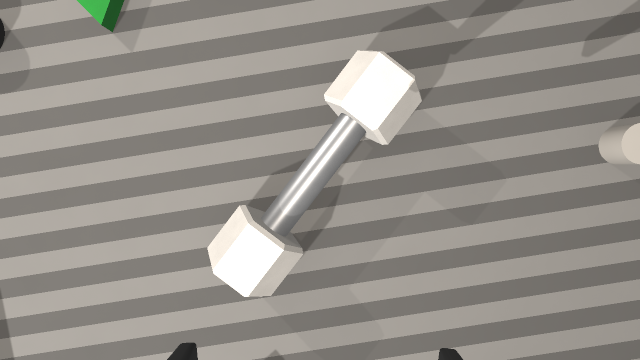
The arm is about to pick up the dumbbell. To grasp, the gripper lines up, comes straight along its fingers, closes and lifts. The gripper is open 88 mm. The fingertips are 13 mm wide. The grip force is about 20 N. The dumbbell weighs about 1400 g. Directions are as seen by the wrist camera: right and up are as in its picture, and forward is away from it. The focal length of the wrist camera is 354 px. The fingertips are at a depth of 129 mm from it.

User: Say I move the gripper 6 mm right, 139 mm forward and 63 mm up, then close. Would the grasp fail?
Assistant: Yes

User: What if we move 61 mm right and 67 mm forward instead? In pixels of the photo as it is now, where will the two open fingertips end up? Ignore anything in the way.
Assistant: (349, 294) and (507, 298)

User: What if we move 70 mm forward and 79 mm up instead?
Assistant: (240, 153) and (396, 156)

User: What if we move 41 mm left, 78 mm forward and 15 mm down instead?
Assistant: (173, 314) and (323, 317)

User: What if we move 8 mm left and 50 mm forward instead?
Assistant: (215, 306) and (389, 309)

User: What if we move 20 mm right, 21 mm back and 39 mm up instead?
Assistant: (239, 261) and (527, 267)
